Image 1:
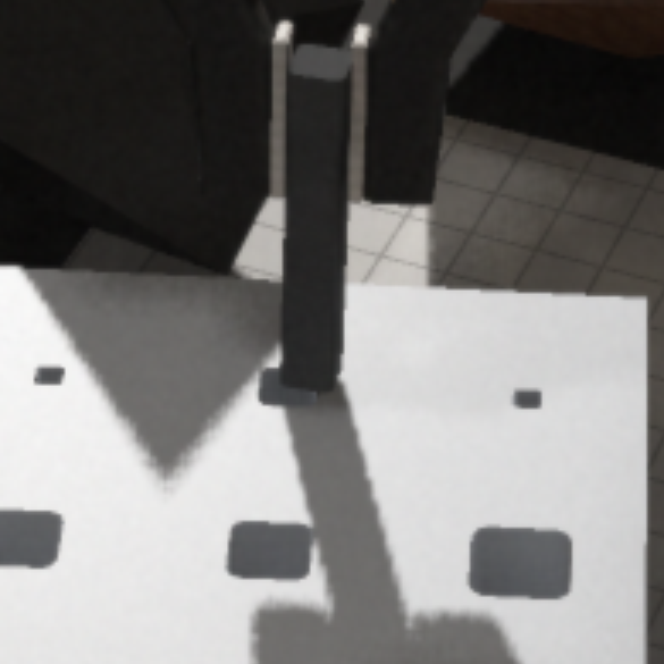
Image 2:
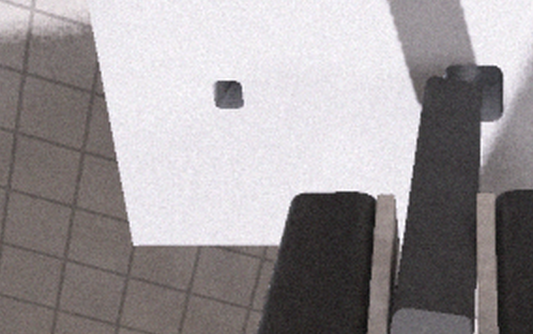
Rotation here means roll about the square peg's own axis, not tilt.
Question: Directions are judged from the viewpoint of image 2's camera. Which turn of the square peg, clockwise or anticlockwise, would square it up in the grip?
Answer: anticlockwise
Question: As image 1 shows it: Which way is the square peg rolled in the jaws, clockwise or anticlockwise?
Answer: clockwise
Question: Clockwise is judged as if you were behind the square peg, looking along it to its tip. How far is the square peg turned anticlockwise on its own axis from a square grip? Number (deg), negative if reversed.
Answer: -10
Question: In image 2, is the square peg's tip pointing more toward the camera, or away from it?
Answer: away
